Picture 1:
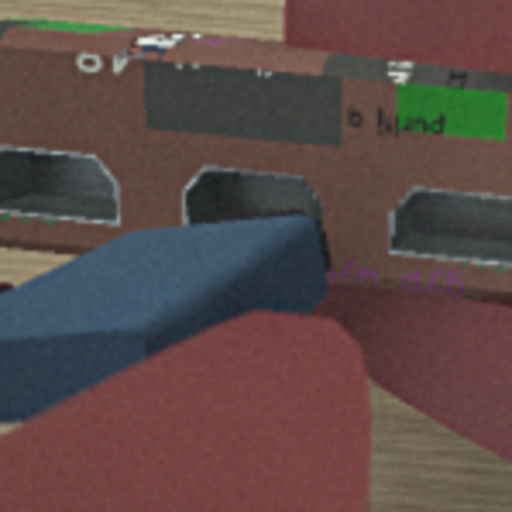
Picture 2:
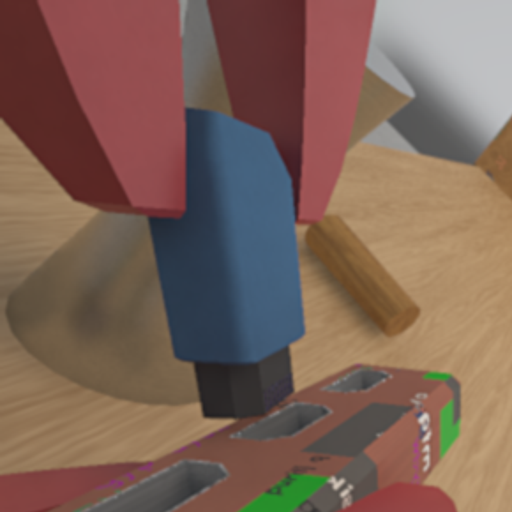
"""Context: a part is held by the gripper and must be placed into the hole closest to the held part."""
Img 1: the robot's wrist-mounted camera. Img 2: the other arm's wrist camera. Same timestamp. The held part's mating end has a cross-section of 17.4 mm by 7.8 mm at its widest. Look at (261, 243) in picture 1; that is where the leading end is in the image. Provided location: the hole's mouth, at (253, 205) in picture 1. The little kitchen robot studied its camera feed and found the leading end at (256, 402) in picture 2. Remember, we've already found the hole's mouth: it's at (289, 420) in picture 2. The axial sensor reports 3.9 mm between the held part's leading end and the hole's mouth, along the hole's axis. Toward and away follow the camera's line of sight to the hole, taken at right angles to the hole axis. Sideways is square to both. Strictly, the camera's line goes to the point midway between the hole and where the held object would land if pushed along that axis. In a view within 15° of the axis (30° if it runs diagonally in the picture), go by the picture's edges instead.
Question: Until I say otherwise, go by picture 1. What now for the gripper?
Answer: Roll the part 11.4° clockwise, as seen from its back end. Shift the part 4.6 mm up in the image. Then slide it straight in.
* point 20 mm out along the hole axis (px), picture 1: (175, 247)
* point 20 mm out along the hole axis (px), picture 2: (276, 306)
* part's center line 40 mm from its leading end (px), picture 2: (219, 135)
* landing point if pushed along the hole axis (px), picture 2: (259, 423)
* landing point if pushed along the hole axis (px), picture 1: (273, 235)
